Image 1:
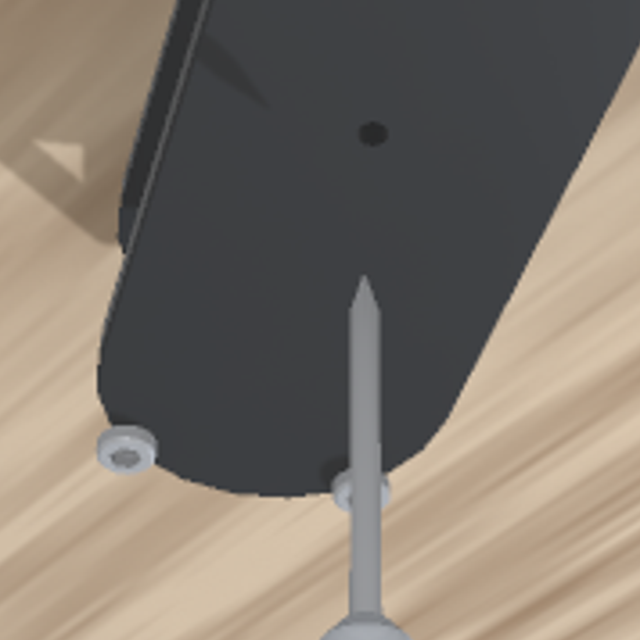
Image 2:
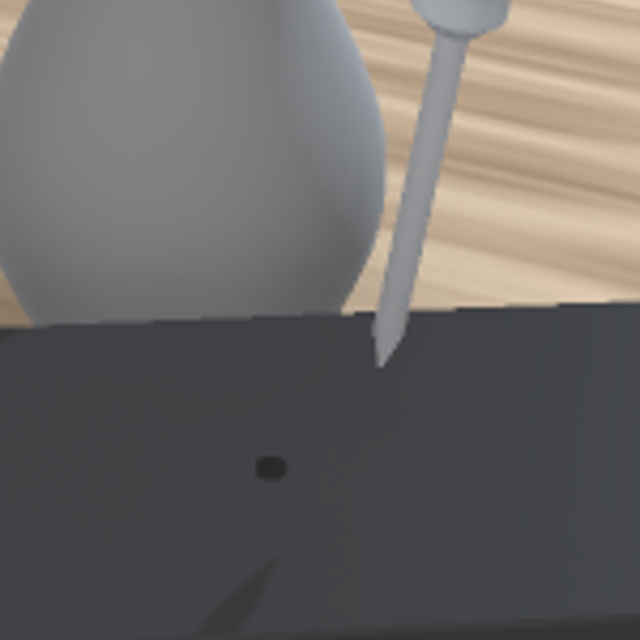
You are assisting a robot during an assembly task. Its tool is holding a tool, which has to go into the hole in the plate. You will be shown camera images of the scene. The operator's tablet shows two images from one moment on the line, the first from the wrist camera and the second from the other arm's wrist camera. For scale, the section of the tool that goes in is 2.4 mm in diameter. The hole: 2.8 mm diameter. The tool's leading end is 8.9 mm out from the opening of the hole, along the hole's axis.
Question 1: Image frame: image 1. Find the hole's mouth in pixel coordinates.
(372, 134)

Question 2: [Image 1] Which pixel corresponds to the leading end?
(364, 277)

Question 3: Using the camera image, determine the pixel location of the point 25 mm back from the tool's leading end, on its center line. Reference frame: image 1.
(365, 541)

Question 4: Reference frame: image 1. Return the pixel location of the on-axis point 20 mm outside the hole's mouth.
(377, 302)

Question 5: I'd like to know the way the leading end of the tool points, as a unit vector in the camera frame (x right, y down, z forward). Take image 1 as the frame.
[0.00, -0.72, 0.69]

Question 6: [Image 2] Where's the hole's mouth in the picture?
(271, 468)

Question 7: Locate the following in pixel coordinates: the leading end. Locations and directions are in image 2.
(380, 366)

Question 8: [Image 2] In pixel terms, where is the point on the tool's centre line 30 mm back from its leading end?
(450, 45)

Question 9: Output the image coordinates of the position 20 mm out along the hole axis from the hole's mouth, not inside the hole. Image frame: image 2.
(275, 275)

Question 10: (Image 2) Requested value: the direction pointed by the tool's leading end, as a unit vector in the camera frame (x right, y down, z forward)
[-0.13, 0.85, 0.51]

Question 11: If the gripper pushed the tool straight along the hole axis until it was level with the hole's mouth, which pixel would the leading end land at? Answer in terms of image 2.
(376, 448)

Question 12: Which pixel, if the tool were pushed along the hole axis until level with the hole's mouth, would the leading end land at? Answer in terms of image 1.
(363, 206)

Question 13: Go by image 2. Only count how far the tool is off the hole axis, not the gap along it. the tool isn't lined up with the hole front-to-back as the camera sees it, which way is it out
back, away from the camera

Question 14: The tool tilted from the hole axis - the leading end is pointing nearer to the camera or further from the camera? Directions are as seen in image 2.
nearer

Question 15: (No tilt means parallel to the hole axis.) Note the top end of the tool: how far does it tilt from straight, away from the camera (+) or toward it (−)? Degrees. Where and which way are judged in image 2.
3°

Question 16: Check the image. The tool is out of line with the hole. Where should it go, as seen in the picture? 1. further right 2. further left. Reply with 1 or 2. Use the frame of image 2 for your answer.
2

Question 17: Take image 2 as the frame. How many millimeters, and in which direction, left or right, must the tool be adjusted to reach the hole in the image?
8 mm, left
